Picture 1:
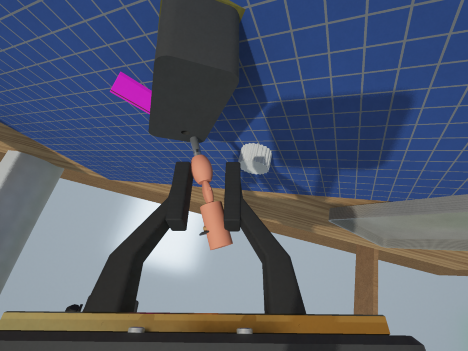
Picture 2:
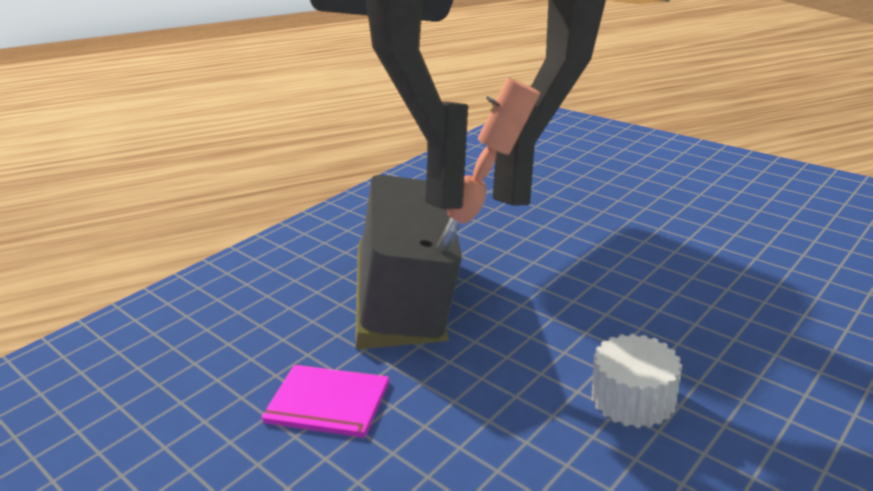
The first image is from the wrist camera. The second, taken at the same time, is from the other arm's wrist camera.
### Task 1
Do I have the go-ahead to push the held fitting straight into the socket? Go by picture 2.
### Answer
No. Tilt the held fitting's tail end 14° left and 9° towards the camera, pivoting on its tip. Shift the held fitting 5.4 mm left and 2.5 mm away from the camera. Then push it straight in.
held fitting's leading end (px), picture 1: [193, 138]
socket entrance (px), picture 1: [185, 132]
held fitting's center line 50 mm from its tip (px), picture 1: [217, 230]
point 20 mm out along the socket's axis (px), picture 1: [182, 169]
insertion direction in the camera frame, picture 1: [0.01, -0.95, 0.31]
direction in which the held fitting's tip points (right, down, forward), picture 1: [-0.28, -0.91, 0.30]
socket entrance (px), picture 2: [426, 243]
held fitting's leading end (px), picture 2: [442, 248]
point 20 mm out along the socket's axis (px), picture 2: [437, 188]
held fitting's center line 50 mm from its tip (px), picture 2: [512, 108]
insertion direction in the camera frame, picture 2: [-0.18, 0.86, 0.48]
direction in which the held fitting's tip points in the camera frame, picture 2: [-0.42, 0.85, 0.33]
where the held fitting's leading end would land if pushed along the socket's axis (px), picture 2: [441, 250]
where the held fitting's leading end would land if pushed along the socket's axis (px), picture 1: [193, 137]
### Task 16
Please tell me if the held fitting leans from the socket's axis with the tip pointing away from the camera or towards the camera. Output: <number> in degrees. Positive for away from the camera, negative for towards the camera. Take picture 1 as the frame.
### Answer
+4
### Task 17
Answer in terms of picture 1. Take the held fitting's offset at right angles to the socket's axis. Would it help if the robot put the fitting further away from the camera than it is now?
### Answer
No
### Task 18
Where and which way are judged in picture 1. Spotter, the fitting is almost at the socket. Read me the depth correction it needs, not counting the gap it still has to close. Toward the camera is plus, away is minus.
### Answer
+4.1 mm
